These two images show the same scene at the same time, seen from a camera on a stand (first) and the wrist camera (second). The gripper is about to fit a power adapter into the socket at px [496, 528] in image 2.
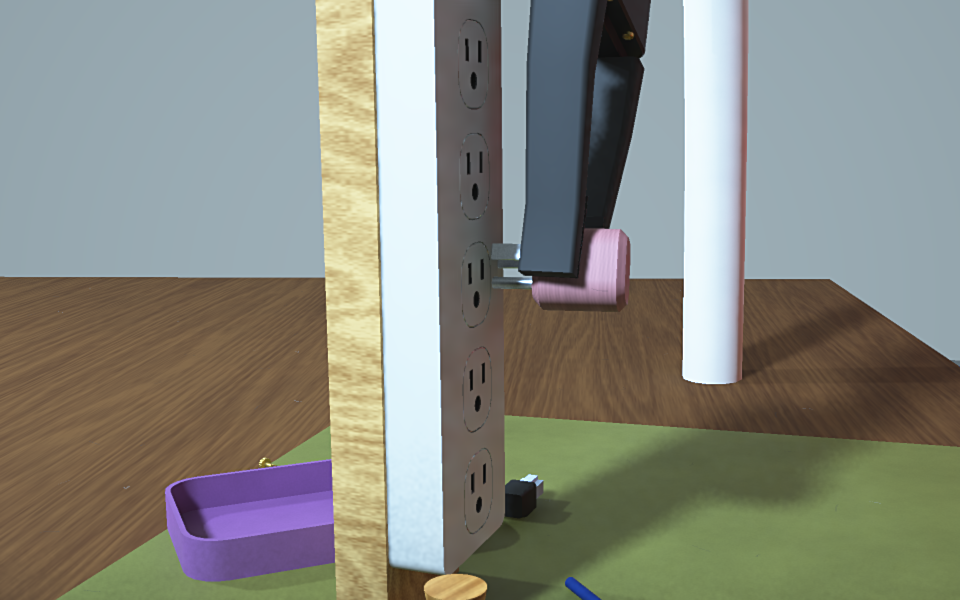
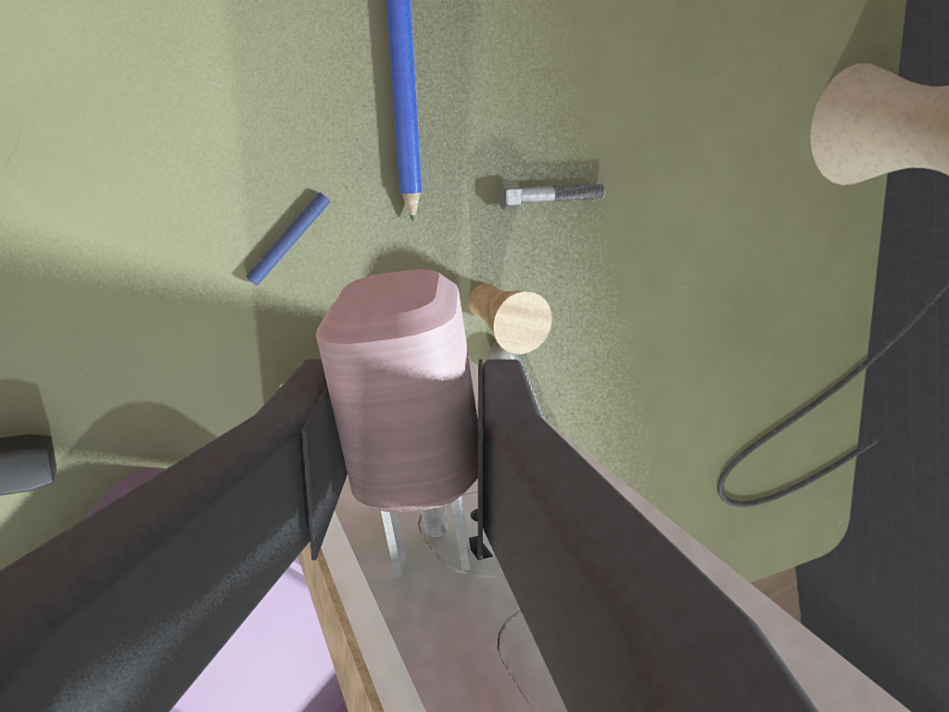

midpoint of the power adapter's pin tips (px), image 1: (493, 268)
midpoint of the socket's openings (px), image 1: (476, 284)
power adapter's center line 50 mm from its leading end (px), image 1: (619, 270)
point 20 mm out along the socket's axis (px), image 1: (525, 286)
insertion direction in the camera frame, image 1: [-0.93, -0.05, 0.37]
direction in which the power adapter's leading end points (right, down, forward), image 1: [-0.97, -0.02, 0.23]
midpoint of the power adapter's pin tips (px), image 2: (435, 548)
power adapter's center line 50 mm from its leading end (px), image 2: (391, 310)
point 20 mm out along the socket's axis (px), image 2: (497, 441)
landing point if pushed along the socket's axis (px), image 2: (435, 555)
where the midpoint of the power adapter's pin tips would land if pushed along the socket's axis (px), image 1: (490, 268)
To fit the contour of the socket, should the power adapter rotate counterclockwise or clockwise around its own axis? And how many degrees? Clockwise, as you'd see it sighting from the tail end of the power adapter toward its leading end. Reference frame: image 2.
counterclockwise, 22.8 deg
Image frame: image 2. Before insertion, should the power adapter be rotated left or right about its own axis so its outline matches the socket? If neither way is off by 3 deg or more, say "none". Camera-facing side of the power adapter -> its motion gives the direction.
right
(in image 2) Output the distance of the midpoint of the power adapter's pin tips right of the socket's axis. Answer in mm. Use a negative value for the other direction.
-12.5
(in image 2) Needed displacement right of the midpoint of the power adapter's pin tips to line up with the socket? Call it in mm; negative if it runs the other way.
12.5
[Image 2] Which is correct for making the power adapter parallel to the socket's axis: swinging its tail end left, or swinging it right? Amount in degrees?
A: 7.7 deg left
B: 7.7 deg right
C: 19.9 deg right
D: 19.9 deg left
B
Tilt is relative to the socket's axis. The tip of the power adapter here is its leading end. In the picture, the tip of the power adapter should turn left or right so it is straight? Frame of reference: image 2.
left
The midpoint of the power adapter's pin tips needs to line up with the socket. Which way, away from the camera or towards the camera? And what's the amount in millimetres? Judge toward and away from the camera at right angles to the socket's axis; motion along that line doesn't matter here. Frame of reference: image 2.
away, 9.7 mm
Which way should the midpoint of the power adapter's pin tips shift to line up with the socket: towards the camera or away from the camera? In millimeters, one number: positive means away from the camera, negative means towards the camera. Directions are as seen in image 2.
9.7
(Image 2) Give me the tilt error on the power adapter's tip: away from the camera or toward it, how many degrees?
Away from the camera, 3.2°
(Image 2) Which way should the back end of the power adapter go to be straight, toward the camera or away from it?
Away from the camera, by 3.2°.
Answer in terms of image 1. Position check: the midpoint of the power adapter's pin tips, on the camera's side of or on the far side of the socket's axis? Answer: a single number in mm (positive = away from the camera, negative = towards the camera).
14.3
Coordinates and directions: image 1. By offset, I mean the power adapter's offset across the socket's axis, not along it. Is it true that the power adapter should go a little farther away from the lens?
No
